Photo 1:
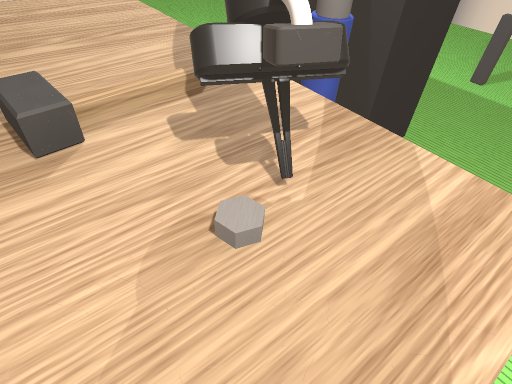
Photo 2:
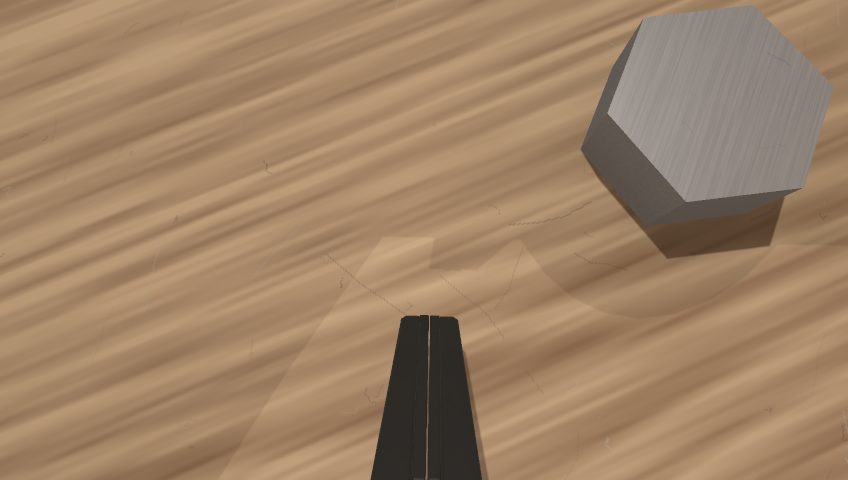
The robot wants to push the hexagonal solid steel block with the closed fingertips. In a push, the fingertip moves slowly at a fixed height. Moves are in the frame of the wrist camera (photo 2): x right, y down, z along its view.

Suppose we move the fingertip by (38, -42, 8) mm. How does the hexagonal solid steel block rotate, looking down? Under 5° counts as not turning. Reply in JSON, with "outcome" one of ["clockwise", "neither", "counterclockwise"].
{"outcome": "clockwise"}
